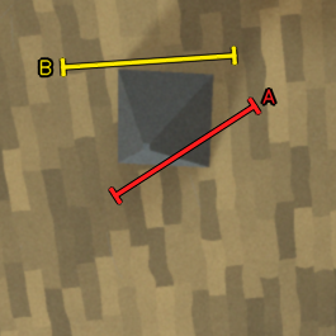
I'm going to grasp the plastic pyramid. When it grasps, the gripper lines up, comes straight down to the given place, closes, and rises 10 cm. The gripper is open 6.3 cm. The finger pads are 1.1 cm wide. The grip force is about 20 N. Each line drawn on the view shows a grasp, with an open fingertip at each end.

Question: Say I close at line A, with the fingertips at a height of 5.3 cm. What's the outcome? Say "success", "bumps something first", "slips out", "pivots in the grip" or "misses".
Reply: slips out
